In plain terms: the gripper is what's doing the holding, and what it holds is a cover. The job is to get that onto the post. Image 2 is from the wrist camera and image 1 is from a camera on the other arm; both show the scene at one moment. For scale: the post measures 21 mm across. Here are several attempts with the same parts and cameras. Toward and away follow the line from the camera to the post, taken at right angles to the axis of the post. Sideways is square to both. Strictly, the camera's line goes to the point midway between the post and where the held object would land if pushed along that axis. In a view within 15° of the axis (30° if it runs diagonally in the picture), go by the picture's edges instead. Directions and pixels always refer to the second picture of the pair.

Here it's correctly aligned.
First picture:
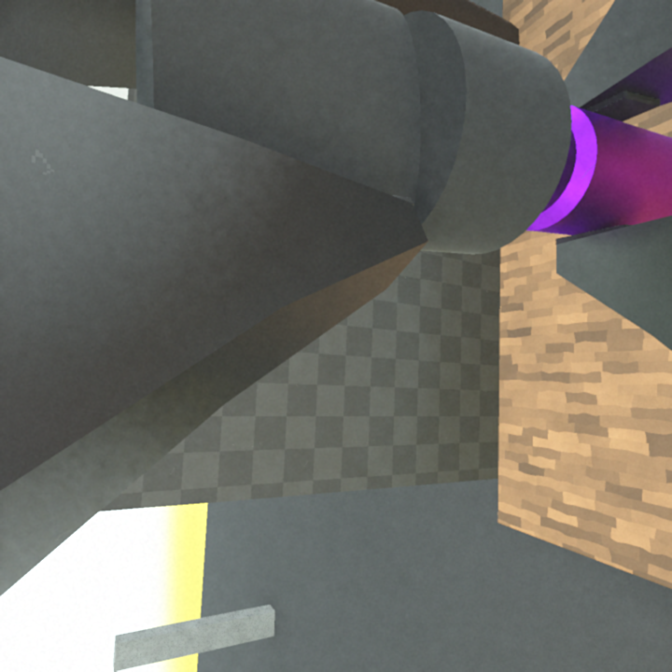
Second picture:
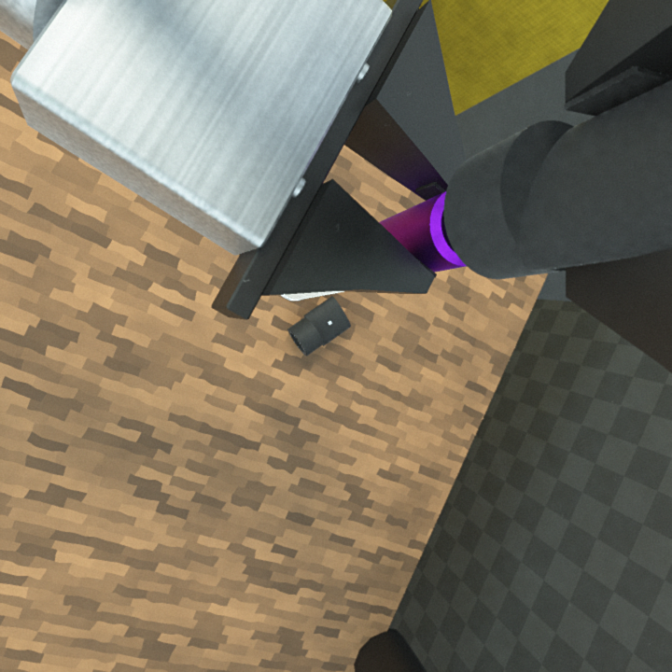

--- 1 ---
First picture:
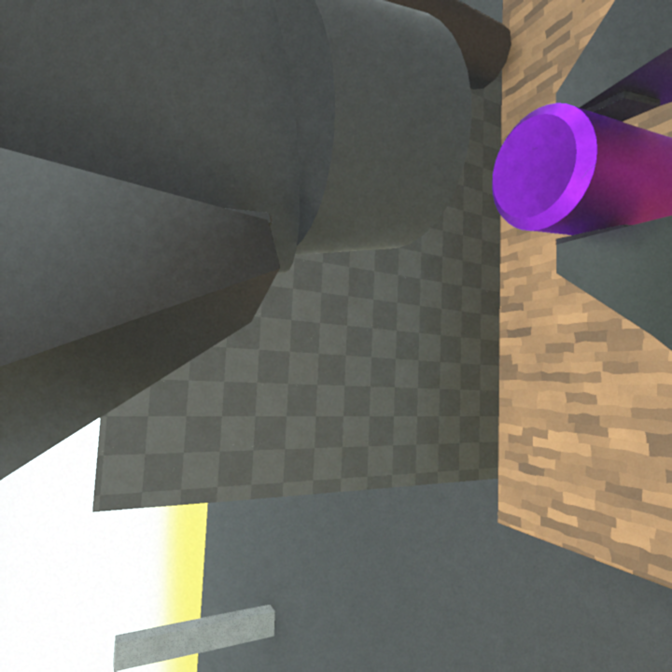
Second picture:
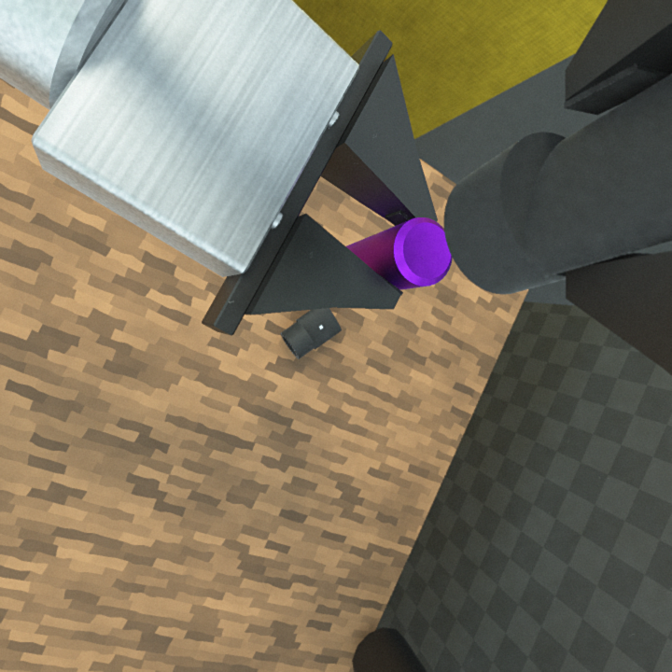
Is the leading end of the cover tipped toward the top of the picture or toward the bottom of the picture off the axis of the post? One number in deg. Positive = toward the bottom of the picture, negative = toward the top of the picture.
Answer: 7
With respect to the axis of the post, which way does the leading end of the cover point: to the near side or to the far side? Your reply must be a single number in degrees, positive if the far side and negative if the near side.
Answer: -2

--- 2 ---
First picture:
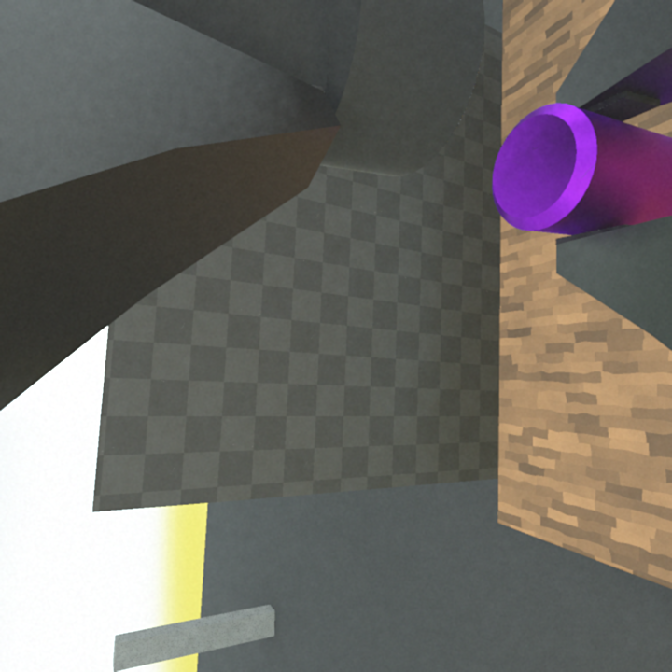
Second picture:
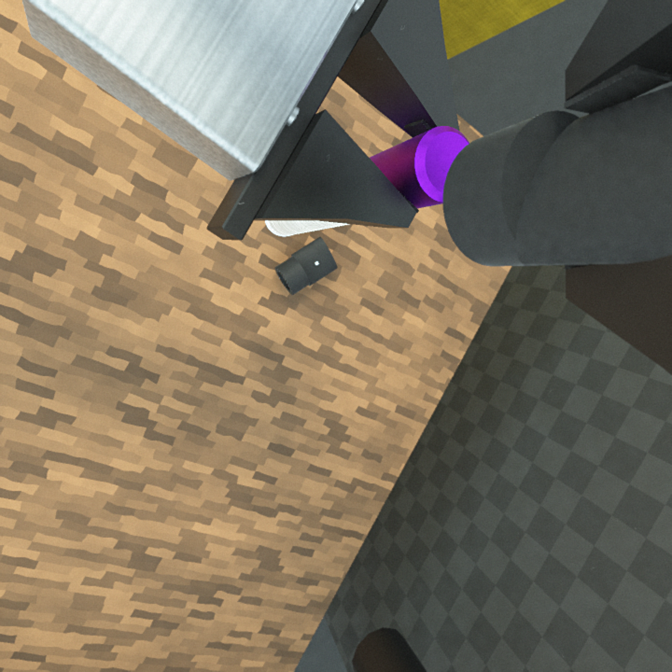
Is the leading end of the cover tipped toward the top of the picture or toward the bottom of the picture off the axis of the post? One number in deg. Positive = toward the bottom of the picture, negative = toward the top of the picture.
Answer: 1

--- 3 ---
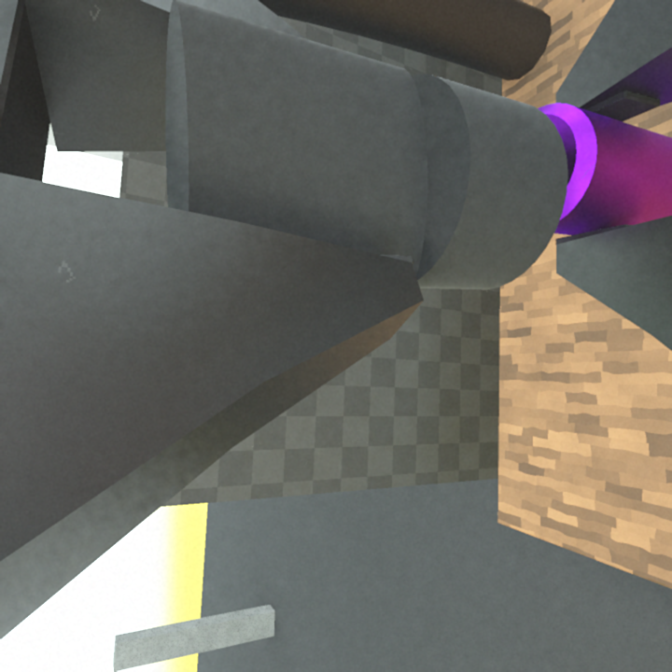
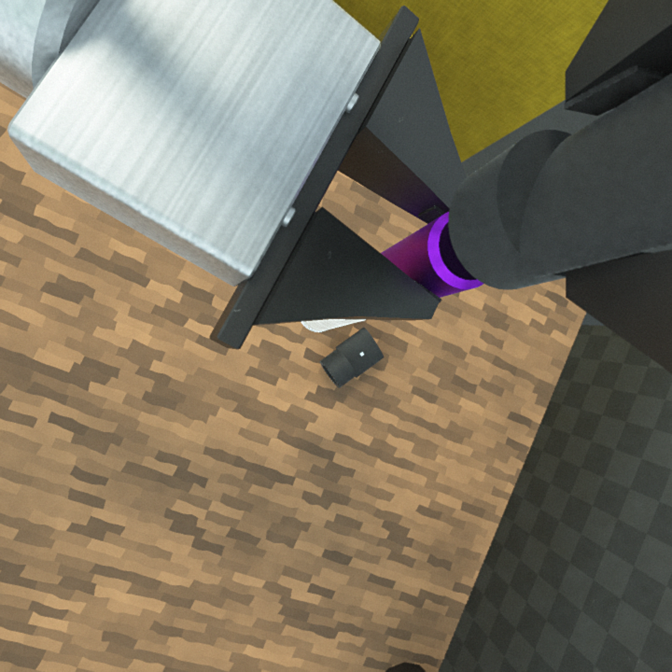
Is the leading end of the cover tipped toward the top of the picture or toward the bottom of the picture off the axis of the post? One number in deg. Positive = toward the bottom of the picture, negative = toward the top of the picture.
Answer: 0
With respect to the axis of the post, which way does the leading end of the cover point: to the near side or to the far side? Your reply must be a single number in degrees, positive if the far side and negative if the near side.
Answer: 0

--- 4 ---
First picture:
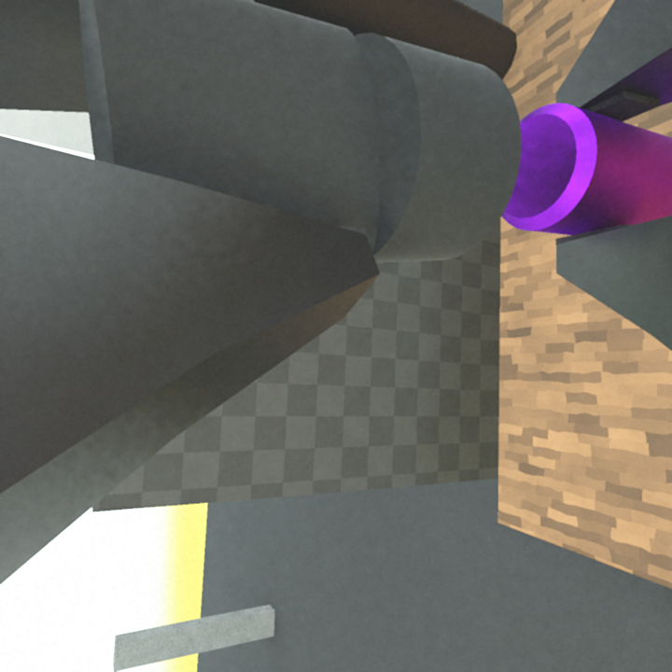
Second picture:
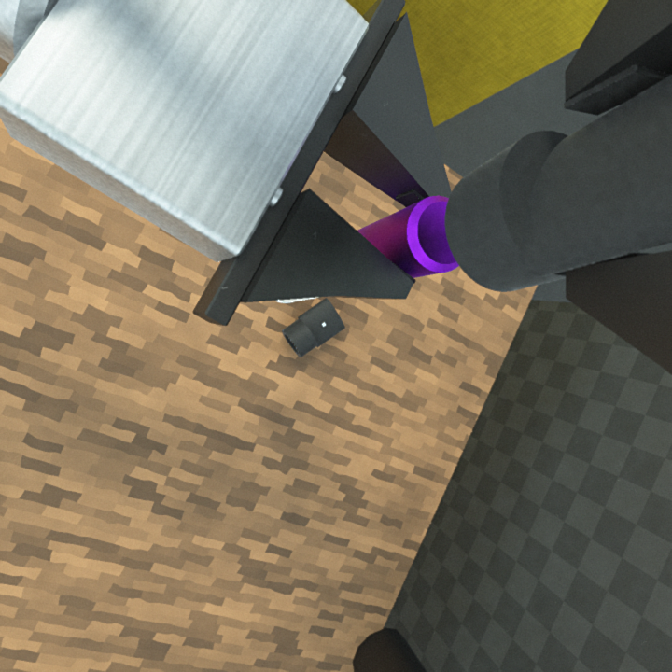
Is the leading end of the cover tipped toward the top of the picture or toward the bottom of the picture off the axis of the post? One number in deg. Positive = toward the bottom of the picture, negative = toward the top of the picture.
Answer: 6
